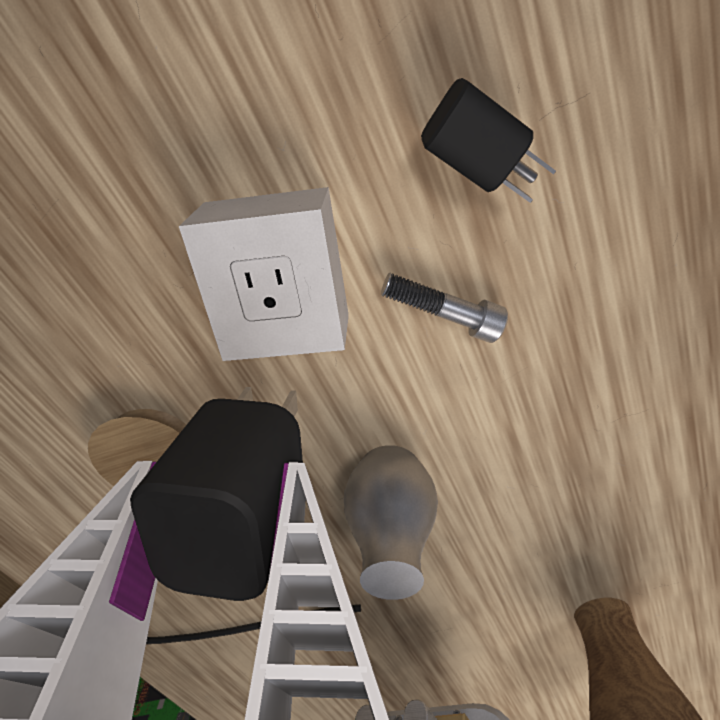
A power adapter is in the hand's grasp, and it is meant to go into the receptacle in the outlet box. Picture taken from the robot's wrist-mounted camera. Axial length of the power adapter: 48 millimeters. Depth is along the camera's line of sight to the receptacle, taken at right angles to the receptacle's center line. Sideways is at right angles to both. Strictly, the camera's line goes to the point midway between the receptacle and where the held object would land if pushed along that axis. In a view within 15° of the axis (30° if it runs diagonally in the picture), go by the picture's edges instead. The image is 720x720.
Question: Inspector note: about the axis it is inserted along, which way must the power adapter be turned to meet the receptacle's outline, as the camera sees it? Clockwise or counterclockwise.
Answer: counterclockwise
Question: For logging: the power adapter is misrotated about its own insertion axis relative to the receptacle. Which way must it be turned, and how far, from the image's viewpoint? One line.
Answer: counterclockwise 6 degrees
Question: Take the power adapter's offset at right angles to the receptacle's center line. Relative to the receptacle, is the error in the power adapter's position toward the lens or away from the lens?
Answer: Toward the lens
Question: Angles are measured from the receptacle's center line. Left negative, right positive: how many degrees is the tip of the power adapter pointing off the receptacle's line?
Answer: 9°
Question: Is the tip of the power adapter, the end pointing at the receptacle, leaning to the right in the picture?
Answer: Yes
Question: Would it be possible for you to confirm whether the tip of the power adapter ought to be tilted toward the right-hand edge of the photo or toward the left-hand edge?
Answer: It ought to be tilted toward the left-hand edge.
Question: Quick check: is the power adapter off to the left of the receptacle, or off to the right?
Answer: It's off to the right.
